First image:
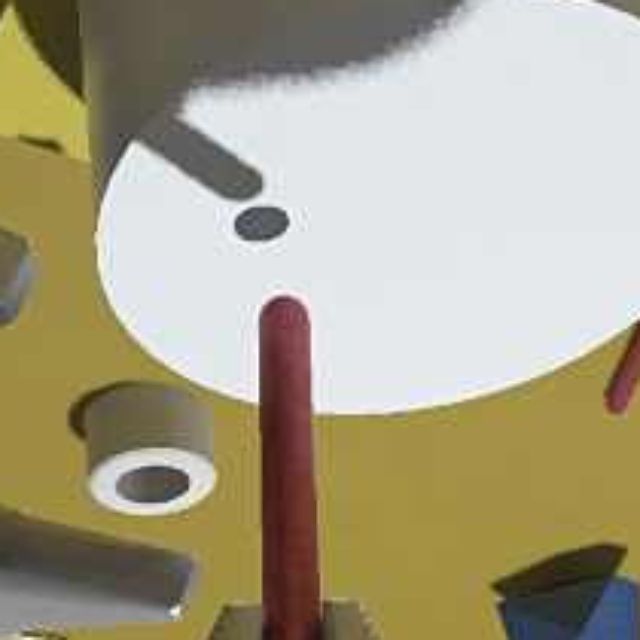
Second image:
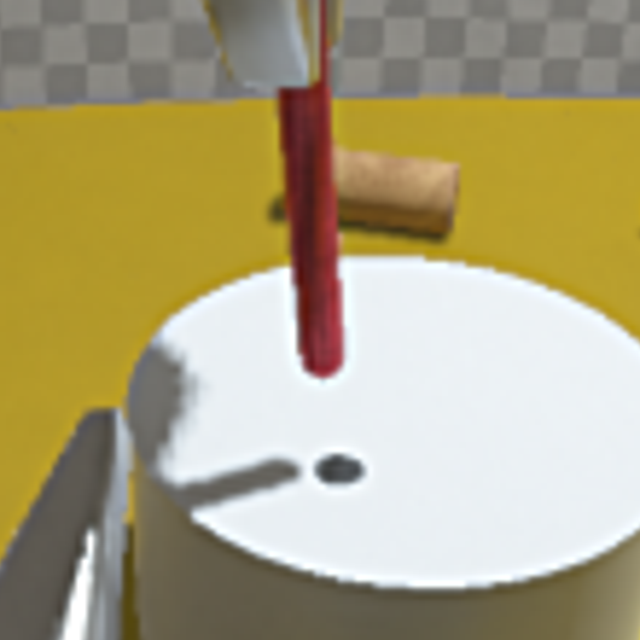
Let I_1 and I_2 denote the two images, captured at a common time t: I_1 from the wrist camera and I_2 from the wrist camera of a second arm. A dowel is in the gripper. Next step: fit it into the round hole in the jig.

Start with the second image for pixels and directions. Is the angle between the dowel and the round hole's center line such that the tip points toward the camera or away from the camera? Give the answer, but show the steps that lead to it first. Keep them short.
If it were straight, the dowel would be seen about 56° from end-on
It's seen about 52° from end-on
Its back end leans 56 - 52 = 4° toward the camera, so its tip points away from the camera
Final answer: away
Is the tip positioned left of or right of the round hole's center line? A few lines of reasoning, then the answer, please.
Tip at (324, 374), round hole at (338, 470)
Gap along the axis ≈ 10.7 mm
Pushed straight in, it lands at (320, 461)
Its miss has a component of 19.2 px left
Scale that way ≈ 9.76 px/mm
Offset = 19.2 / 9.76 = 2.0 mm
Final answer: left
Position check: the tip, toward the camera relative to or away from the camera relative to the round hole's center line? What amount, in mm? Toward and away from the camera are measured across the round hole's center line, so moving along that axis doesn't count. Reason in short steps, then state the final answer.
The second image: tip at (324, 374), round hole at (338, 470)
The first image: tip at (283, 301), round hole at (261, 224)
Let g be the gap along the axis, d the offset away from the second image's camera, and s the offset to the right in the second image
s ≈ -2.0 mm
In the second image it looks 9.3 mm out along the axis: 0.79 g + 0.61 d + 0.01 s = 9.3
In the first image it looks 1.1 mm across the axis (right is positive): 0.99 d + 0.14 s = 1.1
Solving: g = 10.7 mm, d = 1.4 mm
Final answer: away, 1.4 mm
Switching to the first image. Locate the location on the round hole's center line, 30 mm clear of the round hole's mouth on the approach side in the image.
(297, 499)
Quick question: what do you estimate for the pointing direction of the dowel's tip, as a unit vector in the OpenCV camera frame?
[-0.02, -0.89, 0.46]
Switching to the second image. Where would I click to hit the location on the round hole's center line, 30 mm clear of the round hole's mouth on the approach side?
(353, 208)
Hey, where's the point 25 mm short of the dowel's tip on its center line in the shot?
(307, 152)
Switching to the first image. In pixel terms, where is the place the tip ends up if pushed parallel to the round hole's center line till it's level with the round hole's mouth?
(271, 207)
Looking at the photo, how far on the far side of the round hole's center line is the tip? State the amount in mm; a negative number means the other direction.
-2.1
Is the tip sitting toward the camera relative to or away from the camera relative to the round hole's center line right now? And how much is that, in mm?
toward, 2.1 mm
